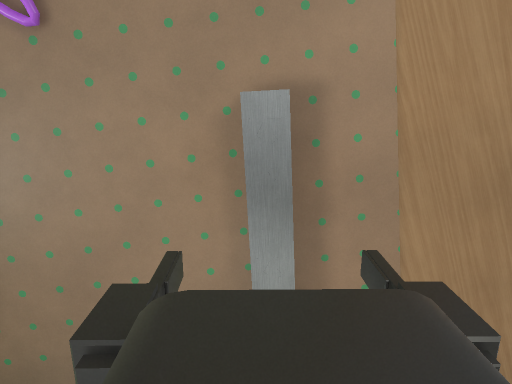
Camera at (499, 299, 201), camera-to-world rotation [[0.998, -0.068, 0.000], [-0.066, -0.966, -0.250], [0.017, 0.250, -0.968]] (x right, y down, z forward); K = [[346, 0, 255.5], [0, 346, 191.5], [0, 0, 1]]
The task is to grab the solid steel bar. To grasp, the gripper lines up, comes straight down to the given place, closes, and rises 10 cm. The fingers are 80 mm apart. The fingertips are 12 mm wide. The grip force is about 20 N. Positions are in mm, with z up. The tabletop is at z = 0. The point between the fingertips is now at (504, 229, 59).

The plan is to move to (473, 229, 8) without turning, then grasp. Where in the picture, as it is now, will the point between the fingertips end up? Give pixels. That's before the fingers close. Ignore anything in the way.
(214, 227)

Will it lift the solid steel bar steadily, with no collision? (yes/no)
no
